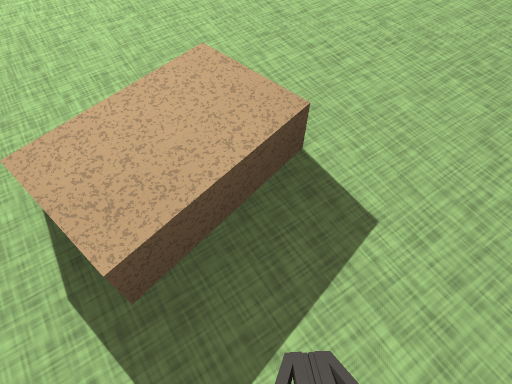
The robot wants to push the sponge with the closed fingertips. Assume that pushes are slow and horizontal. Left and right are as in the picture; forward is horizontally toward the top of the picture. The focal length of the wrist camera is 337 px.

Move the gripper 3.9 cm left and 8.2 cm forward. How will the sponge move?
It slides, and turns counterclockwise by about 10° (seen from above).
